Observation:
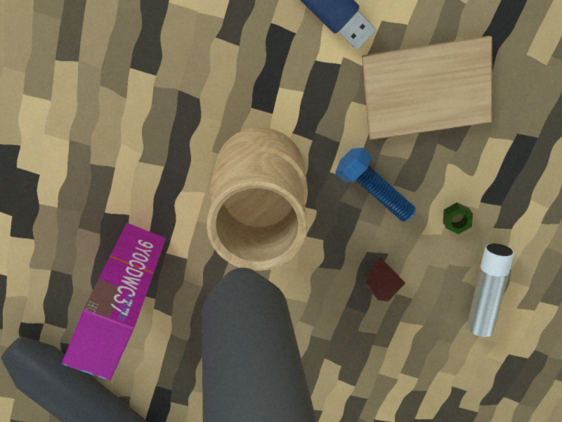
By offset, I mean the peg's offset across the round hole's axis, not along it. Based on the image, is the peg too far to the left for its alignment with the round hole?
Yes
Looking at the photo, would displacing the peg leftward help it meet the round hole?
No
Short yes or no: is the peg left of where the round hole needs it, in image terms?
Yes
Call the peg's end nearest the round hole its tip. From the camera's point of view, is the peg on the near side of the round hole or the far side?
The far side.
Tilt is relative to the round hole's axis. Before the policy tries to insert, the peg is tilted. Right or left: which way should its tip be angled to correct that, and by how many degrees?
Right, 7 degrees
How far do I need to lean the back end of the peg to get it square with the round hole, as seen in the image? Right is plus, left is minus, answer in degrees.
-7°
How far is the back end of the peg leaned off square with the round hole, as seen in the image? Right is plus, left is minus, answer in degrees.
7°
